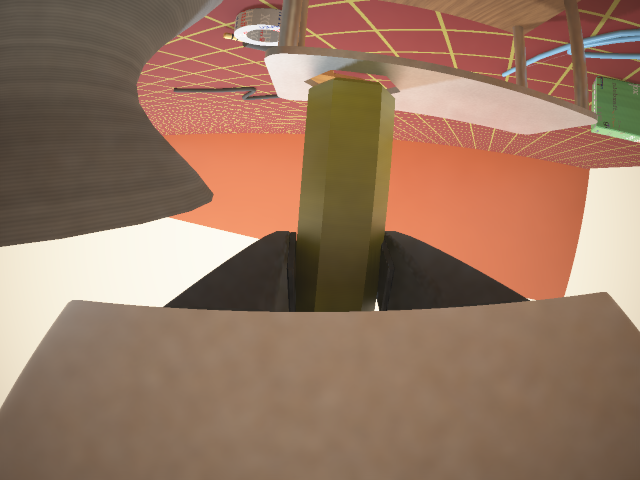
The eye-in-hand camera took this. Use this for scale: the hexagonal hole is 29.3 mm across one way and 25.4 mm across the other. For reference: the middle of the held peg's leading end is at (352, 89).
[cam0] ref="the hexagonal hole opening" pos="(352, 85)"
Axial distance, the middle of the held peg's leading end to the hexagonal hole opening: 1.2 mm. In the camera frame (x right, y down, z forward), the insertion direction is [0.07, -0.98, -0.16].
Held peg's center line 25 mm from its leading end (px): (346, 171)
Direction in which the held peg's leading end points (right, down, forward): [0.08, -0.98, -0.16]
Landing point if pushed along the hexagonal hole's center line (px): (353, 85)

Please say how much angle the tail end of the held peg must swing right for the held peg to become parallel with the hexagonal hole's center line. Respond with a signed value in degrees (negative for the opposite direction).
0

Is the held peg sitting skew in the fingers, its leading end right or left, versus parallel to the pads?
Right
